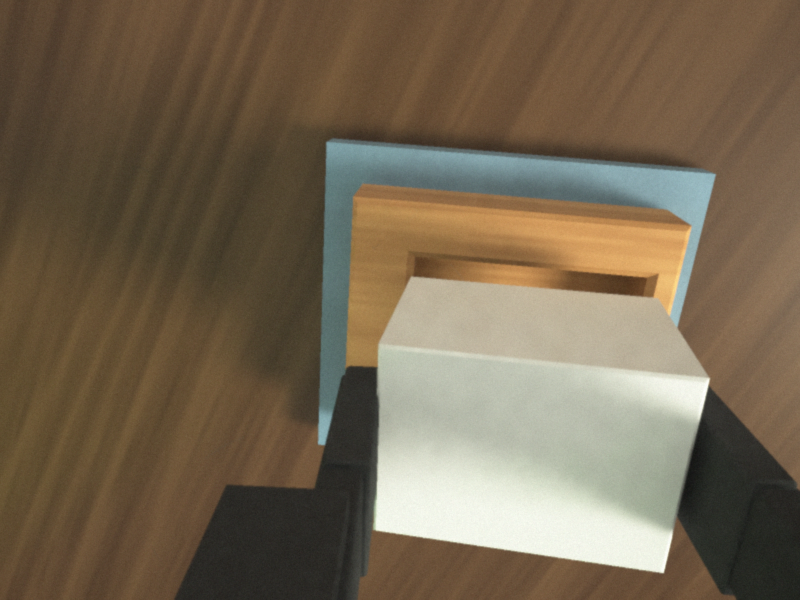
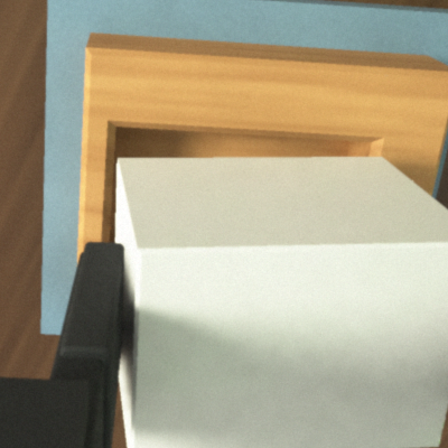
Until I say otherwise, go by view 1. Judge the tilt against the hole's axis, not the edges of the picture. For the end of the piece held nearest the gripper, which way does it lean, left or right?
left
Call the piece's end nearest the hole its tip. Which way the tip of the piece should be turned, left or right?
It should be turned to the left.
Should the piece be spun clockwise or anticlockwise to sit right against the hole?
clockwise
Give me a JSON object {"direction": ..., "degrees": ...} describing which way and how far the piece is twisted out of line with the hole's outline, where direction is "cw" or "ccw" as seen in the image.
{"direction": "ccw", "degrees": 2}
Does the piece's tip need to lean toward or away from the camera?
It needs to lean toward the camera.
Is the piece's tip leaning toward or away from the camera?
It's leaning away from the camera.
